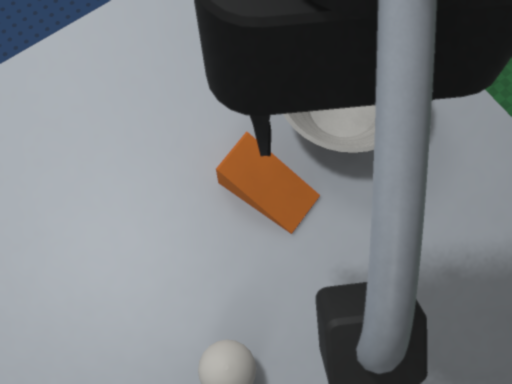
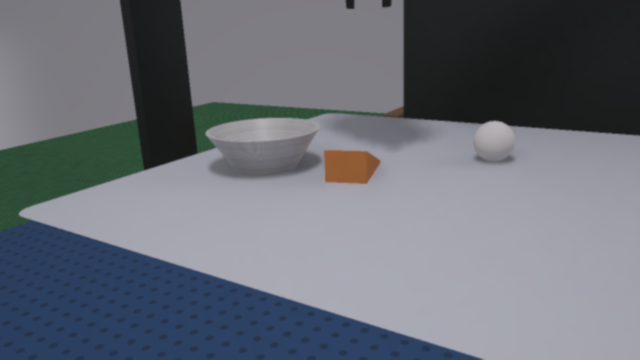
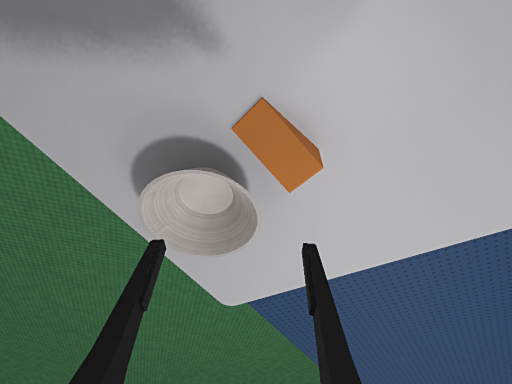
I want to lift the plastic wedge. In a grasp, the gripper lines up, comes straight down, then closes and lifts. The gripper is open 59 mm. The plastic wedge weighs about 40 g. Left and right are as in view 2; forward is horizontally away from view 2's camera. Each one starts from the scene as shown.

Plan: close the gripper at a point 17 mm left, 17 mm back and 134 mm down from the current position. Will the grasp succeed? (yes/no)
no

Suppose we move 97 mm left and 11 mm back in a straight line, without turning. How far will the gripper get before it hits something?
All the way
